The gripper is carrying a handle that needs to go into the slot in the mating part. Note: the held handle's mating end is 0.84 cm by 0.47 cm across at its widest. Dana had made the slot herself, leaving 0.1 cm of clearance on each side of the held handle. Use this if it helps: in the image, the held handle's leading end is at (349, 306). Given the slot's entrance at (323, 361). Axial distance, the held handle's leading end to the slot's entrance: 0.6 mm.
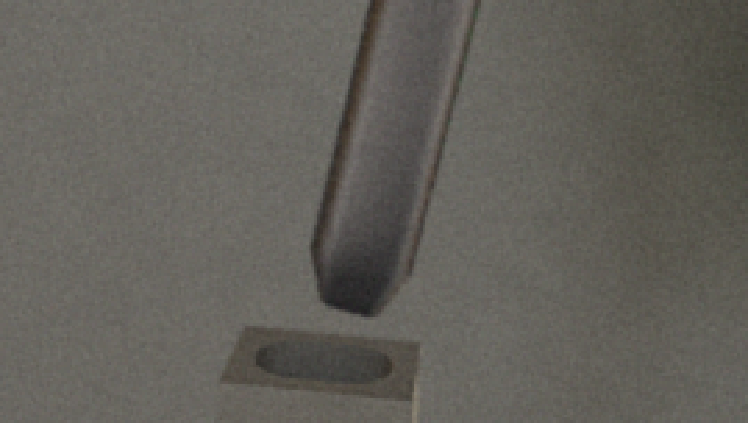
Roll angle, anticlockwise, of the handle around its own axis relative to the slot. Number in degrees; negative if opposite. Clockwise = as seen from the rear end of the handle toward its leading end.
0.0
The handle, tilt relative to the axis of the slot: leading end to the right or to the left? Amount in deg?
left, 11.0°
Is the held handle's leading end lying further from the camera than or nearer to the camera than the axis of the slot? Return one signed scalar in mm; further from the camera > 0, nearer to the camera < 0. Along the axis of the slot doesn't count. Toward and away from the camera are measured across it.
9.2
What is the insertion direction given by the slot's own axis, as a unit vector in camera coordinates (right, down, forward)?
[-0.04, 0.99, 0.13]
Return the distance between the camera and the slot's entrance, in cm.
10.3 cm
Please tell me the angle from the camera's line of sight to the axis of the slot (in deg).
65.8°
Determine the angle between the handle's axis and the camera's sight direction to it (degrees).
68.5°
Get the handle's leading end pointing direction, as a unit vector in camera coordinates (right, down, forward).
[-0.23, 0.96, 0.14]
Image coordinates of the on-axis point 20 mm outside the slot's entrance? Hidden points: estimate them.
(334, 95)
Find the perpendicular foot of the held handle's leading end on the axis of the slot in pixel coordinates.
(324, 353)
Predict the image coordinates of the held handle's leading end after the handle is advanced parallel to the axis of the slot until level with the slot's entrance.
(348, 313)
